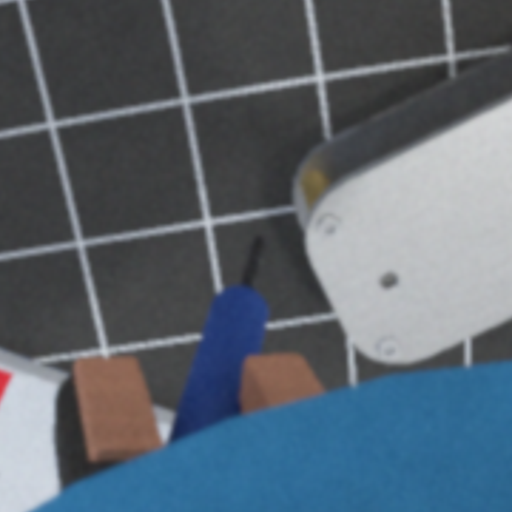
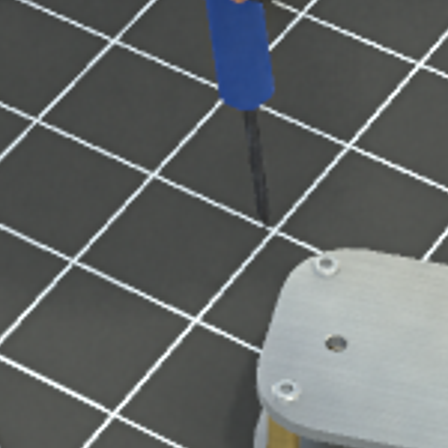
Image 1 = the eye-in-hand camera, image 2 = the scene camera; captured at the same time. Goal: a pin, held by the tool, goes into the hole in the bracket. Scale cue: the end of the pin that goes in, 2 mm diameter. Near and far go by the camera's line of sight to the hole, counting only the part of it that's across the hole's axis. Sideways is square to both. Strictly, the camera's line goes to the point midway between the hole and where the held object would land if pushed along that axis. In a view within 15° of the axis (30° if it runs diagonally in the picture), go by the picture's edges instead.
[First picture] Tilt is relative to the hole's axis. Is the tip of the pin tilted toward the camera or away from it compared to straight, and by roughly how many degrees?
Away from the camera, 5°
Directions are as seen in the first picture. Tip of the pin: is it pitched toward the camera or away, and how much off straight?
Away, 5°
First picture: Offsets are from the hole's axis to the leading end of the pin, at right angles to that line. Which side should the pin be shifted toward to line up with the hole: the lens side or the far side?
the far side
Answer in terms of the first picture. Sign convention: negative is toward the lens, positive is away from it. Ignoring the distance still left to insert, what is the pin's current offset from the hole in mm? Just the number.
-16.6
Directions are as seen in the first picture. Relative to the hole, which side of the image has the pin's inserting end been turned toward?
Right
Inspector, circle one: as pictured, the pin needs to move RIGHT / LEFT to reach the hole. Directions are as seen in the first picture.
Right
